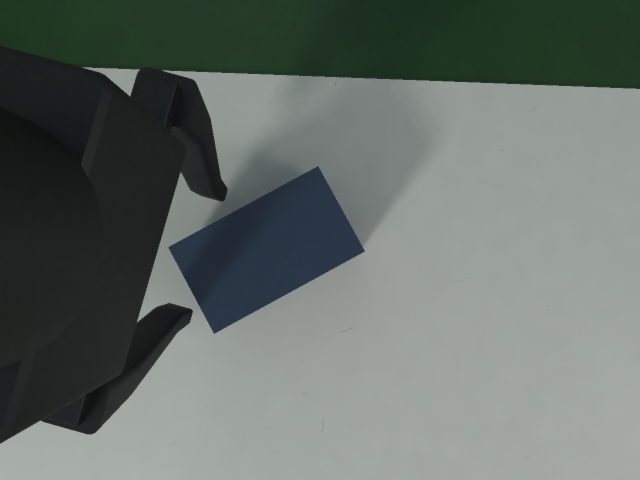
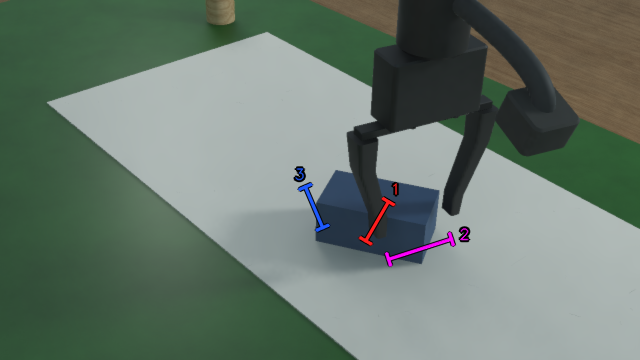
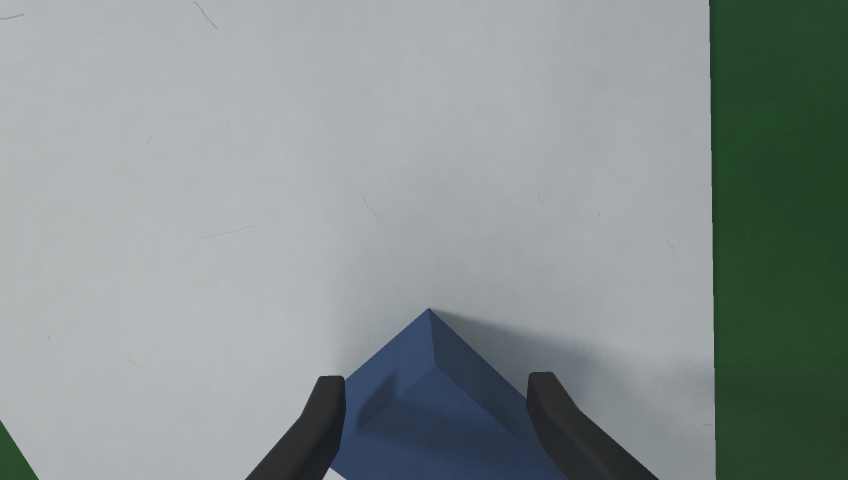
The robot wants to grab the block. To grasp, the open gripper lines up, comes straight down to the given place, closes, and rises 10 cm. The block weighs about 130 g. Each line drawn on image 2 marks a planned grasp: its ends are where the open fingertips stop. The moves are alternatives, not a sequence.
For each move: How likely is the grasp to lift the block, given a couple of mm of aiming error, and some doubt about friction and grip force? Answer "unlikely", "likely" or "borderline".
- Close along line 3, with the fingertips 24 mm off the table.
unlikely
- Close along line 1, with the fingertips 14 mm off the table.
likely
